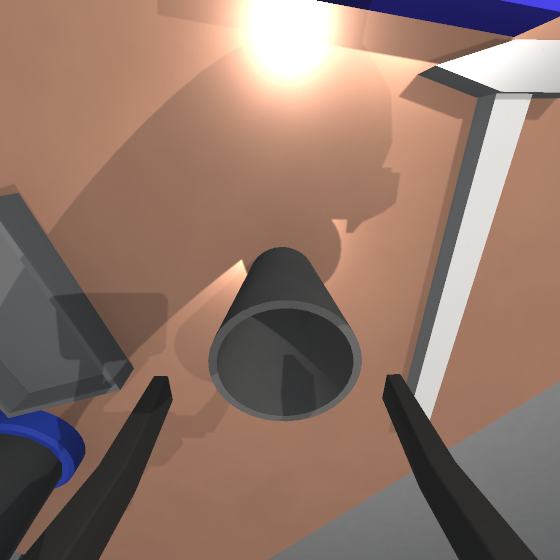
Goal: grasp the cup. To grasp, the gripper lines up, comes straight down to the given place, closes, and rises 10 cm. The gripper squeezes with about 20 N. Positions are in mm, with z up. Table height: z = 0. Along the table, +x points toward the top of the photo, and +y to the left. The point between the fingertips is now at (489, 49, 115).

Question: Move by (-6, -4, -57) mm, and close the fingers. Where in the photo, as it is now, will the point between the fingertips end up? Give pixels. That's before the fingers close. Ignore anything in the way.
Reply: (284, 313)

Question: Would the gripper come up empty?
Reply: No

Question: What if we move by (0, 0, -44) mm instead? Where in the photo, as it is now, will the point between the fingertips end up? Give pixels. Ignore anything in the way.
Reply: (277, 315)

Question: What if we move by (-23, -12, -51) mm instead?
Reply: (300, 346)

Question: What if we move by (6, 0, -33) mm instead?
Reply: (277, 318)

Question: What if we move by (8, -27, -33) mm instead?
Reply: (341, 314)
